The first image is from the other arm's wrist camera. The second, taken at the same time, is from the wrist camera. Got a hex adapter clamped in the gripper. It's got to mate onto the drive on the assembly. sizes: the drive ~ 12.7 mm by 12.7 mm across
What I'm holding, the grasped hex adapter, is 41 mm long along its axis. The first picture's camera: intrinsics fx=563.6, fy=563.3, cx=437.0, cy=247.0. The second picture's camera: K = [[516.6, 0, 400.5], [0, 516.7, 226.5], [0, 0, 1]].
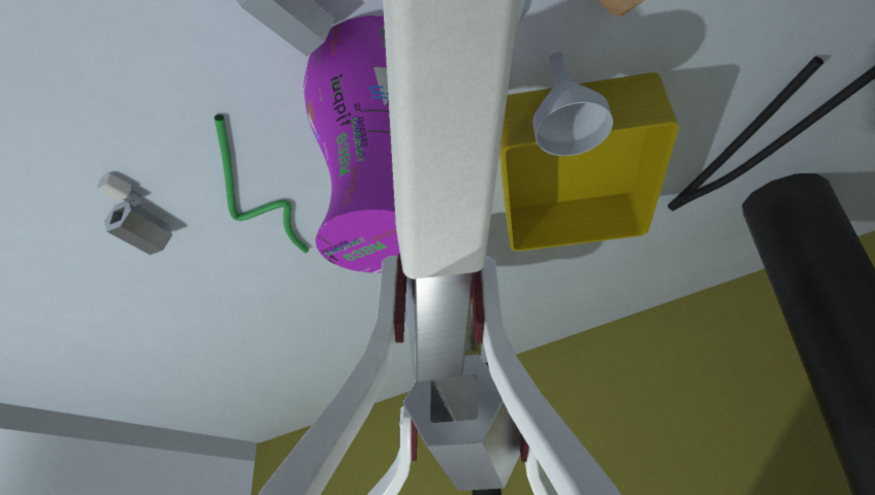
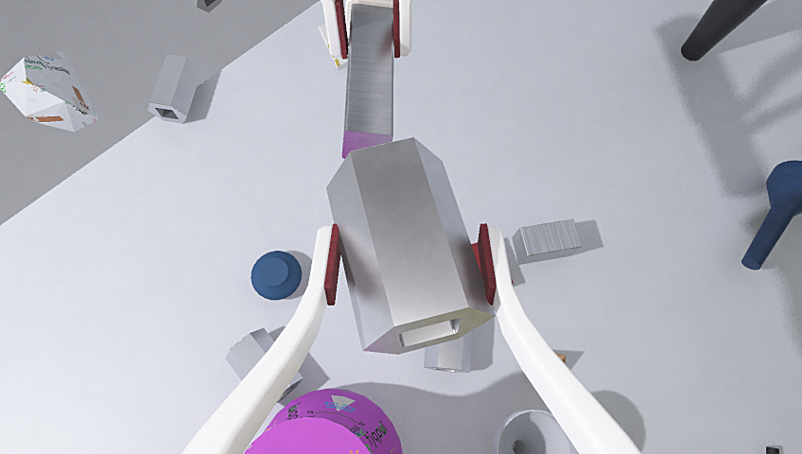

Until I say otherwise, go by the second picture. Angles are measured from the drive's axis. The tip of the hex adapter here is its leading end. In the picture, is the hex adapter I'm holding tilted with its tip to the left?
Yes

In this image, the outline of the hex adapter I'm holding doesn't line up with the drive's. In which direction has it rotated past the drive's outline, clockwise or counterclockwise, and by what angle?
Counterclockwise, 10°.

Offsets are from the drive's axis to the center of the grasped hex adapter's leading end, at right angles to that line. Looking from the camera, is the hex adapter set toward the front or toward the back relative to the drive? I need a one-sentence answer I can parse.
It is set toward the front.

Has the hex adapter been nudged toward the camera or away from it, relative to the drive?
Toward it

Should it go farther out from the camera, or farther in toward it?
Farther out from the camera, 6.3 mm.

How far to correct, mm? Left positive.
4.7 mm

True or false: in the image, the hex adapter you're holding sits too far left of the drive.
False

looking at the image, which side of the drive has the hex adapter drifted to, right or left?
right
